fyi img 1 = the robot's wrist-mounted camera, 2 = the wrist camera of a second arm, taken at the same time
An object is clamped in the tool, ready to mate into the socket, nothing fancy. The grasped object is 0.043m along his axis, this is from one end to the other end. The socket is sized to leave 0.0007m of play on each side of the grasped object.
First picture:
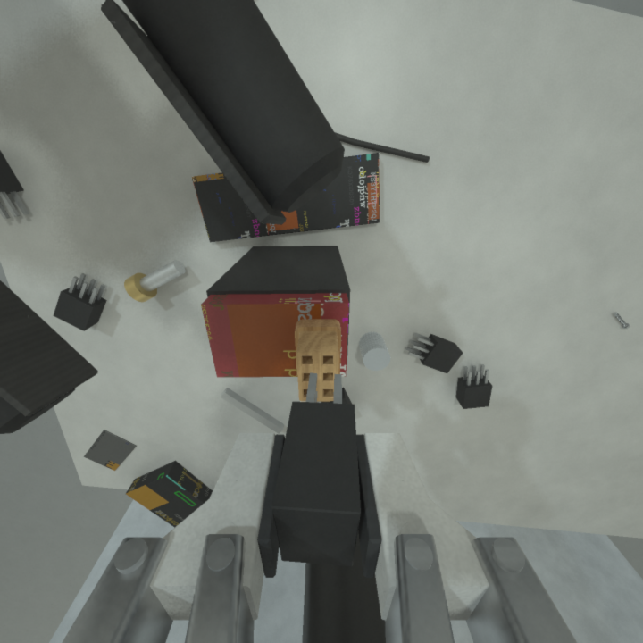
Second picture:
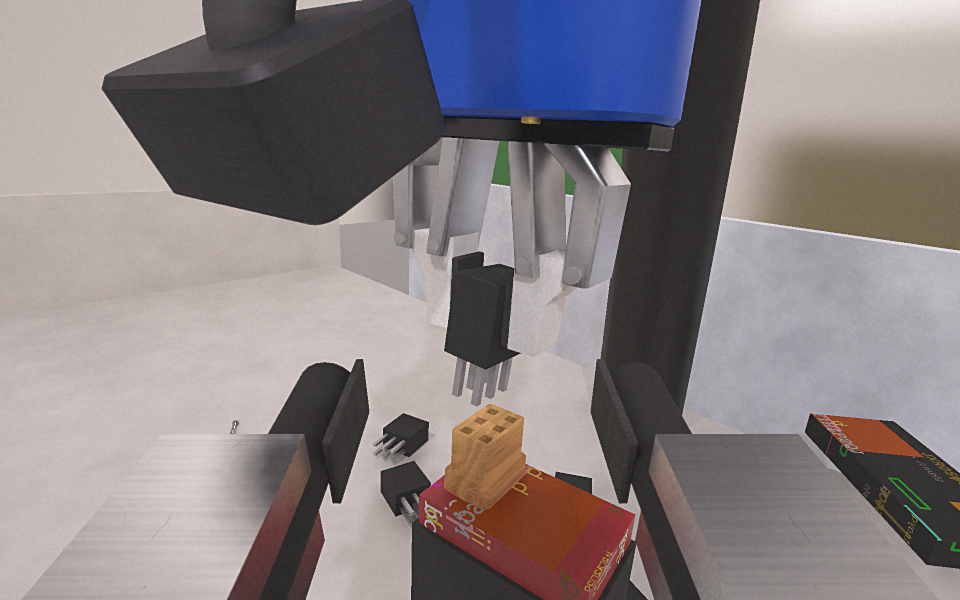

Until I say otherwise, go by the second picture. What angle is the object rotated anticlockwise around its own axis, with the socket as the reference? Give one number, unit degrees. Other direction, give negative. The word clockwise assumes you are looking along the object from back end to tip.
-1
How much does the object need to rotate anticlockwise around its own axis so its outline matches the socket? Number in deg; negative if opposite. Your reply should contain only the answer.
+1
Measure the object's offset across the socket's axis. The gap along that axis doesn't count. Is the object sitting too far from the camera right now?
No
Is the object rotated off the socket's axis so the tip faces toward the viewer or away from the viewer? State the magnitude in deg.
2 degrees toward
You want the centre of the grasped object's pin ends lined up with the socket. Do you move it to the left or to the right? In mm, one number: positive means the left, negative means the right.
-3.9
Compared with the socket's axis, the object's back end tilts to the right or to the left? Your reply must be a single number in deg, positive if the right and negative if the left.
+5
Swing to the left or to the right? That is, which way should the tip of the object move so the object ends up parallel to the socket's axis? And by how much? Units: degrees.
5 degrees right
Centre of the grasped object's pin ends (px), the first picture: (325, 393)
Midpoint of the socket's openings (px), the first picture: (318, 377)
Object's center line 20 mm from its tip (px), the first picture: (322, 445)
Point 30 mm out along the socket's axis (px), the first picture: (317, 441)
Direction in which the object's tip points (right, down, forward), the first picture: [0.06, -0.52, 0.85]
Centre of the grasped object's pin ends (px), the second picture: (480, 392)
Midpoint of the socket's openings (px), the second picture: (489, 423)
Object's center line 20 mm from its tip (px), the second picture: (488, 338)
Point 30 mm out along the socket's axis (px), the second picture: (494, 346)
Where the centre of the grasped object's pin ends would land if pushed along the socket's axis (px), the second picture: (478, 424)
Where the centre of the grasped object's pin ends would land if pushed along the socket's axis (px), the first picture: (324, 371)
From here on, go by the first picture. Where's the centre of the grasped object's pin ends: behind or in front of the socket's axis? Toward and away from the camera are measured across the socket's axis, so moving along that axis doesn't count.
In front
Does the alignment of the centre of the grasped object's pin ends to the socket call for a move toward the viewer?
No
